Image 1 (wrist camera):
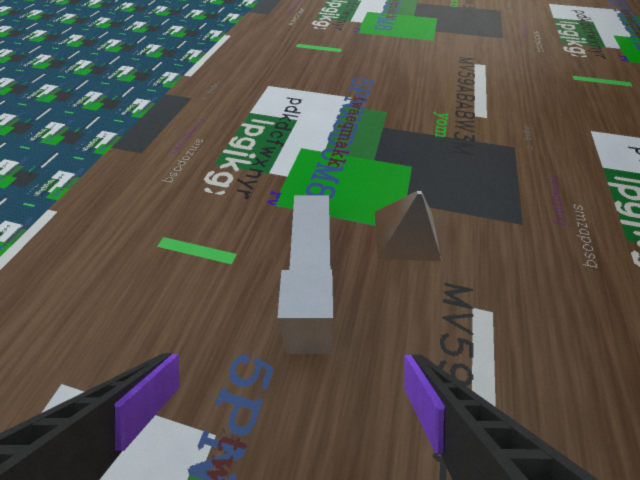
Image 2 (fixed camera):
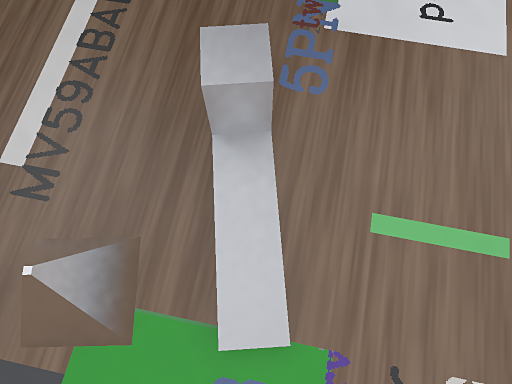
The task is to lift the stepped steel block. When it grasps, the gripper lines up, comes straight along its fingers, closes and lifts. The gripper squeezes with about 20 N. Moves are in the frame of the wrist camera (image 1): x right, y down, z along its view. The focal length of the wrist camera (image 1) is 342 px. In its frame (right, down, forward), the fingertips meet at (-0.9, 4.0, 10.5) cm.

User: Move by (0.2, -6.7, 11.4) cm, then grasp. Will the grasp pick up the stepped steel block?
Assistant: No
